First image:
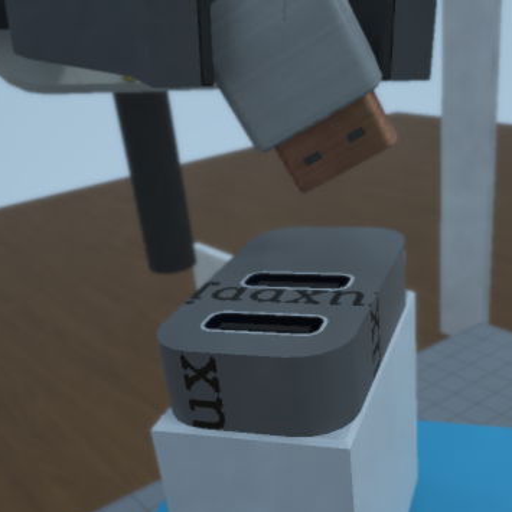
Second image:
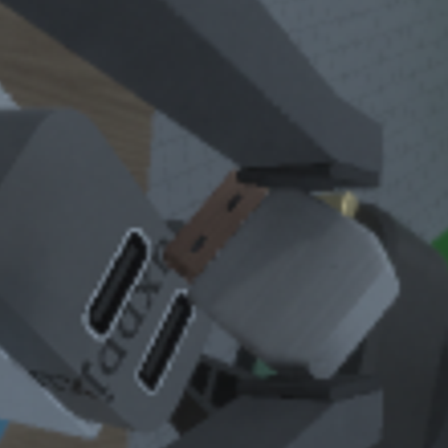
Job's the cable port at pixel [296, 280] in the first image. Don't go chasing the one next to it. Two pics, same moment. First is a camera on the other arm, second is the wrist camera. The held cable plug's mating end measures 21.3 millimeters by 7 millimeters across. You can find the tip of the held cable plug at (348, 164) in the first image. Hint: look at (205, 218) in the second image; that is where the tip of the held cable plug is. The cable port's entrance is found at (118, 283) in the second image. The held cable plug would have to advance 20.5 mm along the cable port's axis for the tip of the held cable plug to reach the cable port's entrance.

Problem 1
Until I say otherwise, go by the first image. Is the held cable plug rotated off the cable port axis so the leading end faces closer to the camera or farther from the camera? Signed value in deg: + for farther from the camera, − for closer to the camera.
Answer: 2

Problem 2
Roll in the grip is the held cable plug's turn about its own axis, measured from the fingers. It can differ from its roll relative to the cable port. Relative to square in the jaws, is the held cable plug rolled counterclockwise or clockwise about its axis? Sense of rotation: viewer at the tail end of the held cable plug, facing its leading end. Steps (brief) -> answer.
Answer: Across its leading end, its midline runs from (301, 190) to (397, 138)
Square in the fingers, that would run from (304, 196) to (391, 134)
So it's rolled about 28° clockwise
So: Clockwise

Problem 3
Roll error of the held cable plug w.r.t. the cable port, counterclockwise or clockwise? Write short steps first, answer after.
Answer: Across its leading end, its midline runs from (301, 190) to (397, 138)
Matched to the cable port, that would run from (302, 186) to (396, 141)
So it's rolled about 10° counterclockwise
So: Counterclockwise

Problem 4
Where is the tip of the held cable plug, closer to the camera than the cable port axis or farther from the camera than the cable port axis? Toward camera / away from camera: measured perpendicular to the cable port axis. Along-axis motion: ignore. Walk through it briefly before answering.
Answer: The first image: leading end at (348, 164), cable port at (296, 280)
The second image: leading end at (205, 218), cable port at (118, 283)
Let g be the gap along the axis, d the offset away from the first image's camera, and s the offset to the right in the first image
s ≈ 11.8 mm
In the first image it looks 21.3 mm out along the axis: 0.93 g + 0.36 d - 0.02 s = 21.3
In the second image it looks 13.6 mm out along the axis: 0.77 g - 0.62 d + 0.16 s = 13.6
Solving: g = 20.6 mm, d = 6.7 mm
So: Farther

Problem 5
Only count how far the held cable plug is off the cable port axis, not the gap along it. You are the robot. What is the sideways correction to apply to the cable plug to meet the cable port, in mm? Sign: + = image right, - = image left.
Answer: -11.8 mm

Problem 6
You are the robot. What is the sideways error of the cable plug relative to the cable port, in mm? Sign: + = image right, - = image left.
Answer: +11.8 mm

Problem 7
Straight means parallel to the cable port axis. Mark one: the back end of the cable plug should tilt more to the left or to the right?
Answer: right

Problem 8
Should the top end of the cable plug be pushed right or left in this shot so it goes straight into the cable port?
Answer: Right.

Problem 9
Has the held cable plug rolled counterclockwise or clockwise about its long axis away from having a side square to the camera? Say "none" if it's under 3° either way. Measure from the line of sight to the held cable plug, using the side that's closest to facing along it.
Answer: Clockwise
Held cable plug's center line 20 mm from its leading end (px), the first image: (295, 69)
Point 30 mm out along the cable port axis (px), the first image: (281, 125)
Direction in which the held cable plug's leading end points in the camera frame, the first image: [0.50, 0.74, 0.46]
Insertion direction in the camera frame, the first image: [0.08, 0.87, 0.49]
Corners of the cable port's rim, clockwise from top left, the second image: (133, 226), (151, 249), (102, 341), (82, 319)
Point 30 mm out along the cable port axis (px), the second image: (252, 299)
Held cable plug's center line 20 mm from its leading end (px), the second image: (283, 274)
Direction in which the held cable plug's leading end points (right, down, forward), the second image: [-0.69, -0.50, 0.53]
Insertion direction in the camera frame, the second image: [-0.86, -0.10, 0.50]
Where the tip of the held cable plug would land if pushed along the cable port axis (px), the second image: (115, 211)
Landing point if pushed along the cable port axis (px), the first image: (353, 264)

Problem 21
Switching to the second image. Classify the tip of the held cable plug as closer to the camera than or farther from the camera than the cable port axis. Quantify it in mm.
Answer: 2.8 mm closer
